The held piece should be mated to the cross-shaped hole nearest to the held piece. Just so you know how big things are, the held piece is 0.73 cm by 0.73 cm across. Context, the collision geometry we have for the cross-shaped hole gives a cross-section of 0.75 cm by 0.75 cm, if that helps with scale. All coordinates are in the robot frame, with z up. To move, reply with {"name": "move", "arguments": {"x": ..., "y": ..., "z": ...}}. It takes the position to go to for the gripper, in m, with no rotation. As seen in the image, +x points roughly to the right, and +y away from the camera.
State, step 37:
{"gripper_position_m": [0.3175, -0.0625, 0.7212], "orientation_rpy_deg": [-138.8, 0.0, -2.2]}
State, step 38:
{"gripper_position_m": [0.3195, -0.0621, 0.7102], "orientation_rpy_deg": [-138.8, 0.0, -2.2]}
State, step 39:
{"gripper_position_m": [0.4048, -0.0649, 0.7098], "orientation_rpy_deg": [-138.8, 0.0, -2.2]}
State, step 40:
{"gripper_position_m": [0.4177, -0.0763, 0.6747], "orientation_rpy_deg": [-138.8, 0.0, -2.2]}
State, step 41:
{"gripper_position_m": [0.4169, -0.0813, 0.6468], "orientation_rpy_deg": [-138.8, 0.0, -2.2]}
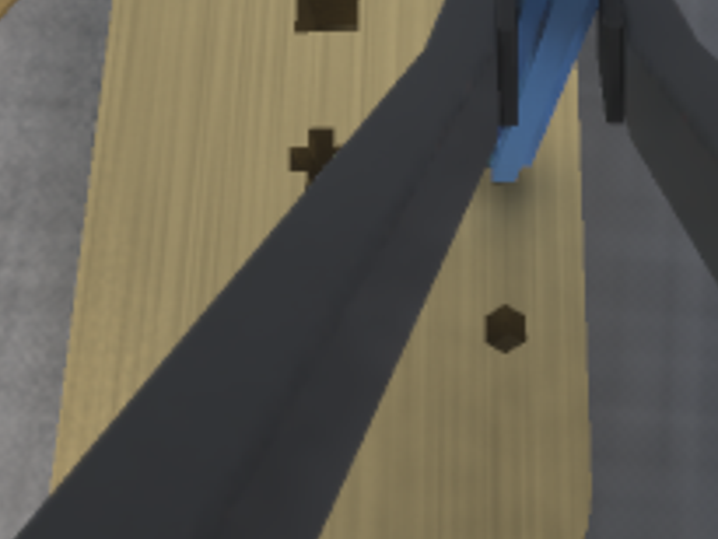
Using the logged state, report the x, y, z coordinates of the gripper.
[0.4169, -0.0813, 0.6468]

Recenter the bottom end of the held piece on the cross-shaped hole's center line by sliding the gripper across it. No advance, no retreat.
{"name": "move", "arguments": {"x": 0.4169, "y": -0.0802, "z": 0.6468}}

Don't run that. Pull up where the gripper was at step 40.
[0.4177, -0.0763, 0.6747]

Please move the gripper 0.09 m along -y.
{"name": "move", "arguments": {"x": 0.4169, "y": -0.1713, "z": 0.6468}}
